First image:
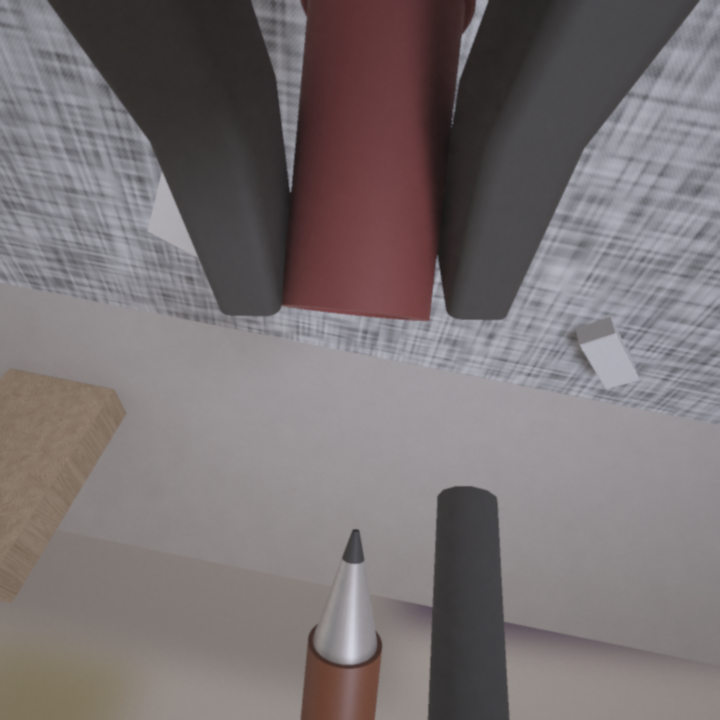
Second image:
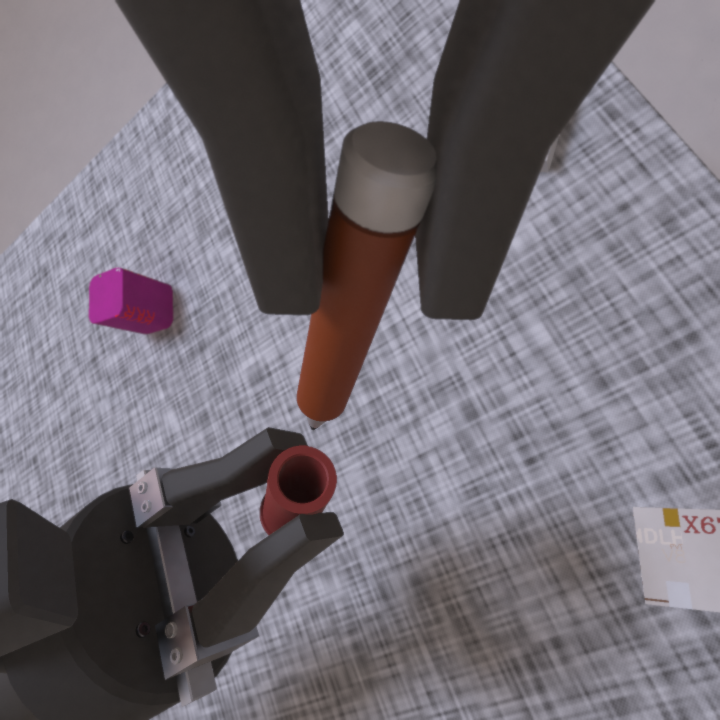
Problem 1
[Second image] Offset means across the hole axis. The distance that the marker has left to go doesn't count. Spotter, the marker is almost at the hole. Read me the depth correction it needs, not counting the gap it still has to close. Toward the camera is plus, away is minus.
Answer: +3.0 mm
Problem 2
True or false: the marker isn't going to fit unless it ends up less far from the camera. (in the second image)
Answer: True
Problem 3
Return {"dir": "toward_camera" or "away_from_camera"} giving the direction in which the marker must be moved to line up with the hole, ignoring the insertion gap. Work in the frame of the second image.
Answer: {"dir": "toward_camera"}
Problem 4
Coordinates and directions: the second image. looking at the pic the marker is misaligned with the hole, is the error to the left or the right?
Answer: to the left
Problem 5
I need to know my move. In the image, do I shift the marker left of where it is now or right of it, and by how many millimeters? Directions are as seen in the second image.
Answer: Right of it, 2.2 mm
